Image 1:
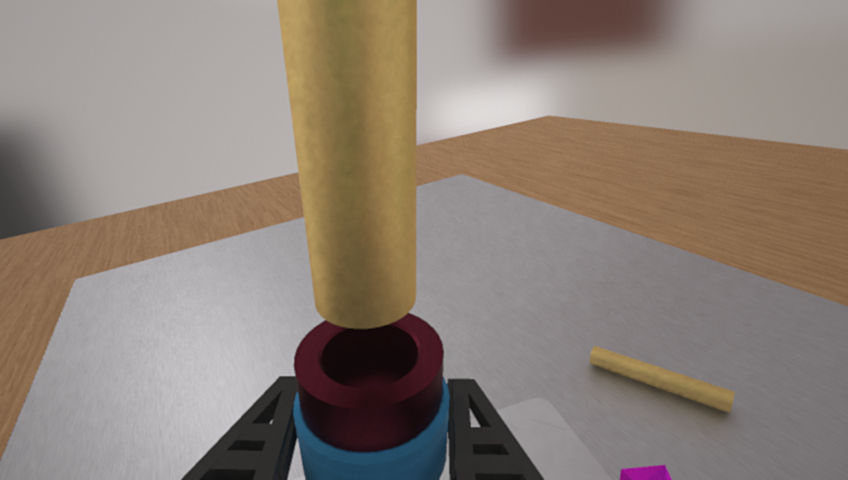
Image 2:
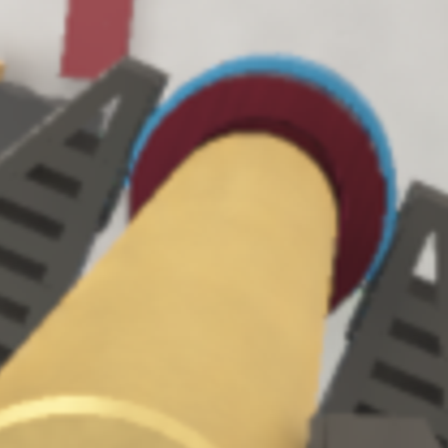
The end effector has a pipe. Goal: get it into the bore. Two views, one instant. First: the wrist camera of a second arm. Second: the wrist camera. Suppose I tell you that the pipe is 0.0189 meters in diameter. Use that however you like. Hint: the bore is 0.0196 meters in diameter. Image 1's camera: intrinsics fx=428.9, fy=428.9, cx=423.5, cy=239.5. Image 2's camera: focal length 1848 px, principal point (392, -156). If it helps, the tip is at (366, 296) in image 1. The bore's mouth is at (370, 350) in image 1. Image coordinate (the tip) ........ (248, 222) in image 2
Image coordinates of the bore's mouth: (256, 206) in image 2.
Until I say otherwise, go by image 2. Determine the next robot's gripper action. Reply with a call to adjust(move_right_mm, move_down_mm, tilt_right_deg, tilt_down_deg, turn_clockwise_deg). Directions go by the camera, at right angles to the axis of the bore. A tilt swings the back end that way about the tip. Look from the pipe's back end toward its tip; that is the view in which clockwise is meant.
adjust(0.2, -0.1, 0, -1, 0)

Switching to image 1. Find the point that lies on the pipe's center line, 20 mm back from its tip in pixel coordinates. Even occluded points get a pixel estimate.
(360, 197)

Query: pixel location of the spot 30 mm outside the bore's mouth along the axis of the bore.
(361, 213)

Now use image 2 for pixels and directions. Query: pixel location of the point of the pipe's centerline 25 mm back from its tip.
(231, 260)

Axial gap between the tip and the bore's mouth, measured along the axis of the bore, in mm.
13.0 mm

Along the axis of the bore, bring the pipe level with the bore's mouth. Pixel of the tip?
(255, 207)

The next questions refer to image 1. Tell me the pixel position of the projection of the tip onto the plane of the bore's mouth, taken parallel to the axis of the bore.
(369, 350)
